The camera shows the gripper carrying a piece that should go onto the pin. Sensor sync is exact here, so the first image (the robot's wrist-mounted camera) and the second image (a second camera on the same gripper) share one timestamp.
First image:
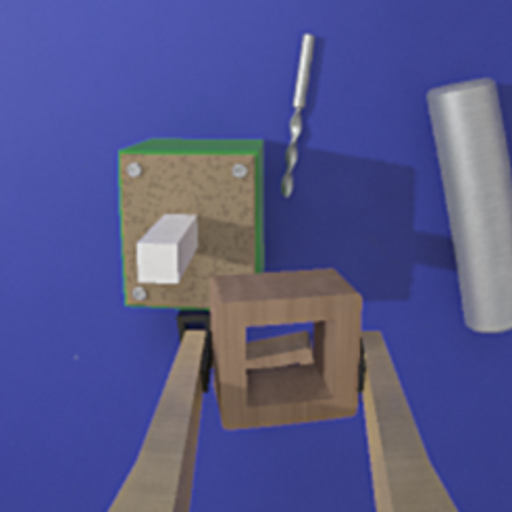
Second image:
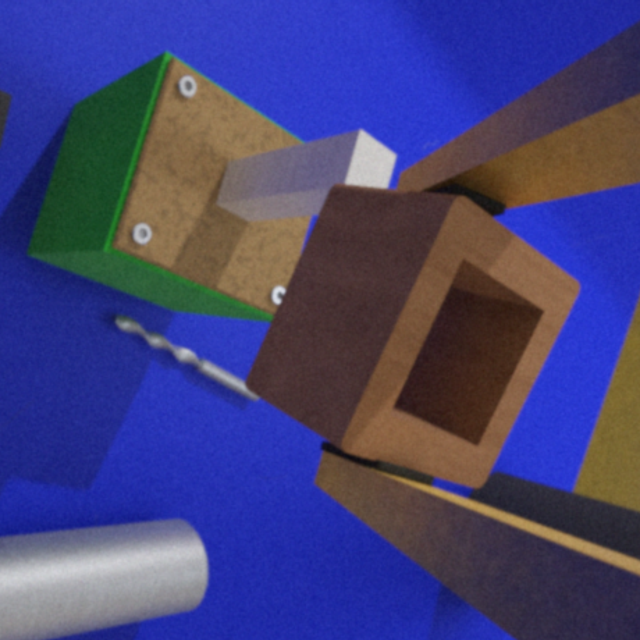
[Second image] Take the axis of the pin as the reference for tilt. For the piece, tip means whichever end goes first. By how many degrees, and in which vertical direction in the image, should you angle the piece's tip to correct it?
11° down
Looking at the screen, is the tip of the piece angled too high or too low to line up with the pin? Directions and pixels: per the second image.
Too high
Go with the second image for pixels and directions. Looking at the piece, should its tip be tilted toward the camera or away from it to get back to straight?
toward
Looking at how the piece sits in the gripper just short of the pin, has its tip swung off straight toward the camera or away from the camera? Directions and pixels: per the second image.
Its tip has swung 5° away from the camera.
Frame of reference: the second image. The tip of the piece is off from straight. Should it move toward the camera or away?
toward
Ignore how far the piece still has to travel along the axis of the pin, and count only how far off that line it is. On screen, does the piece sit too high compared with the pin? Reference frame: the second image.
No
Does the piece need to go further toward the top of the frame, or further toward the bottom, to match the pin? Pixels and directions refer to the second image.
Further toward the top
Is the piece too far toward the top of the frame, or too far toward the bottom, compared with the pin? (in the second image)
Too far toward the bottom
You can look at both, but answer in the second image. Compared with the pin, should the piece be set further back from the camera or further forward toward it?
Further back
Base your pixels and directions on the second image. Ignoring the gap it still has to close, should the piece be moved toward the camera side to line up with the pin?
No
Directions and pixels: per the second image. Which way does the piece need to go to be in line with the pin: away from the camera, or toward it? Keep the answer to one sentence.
It needs to go away from the camera.
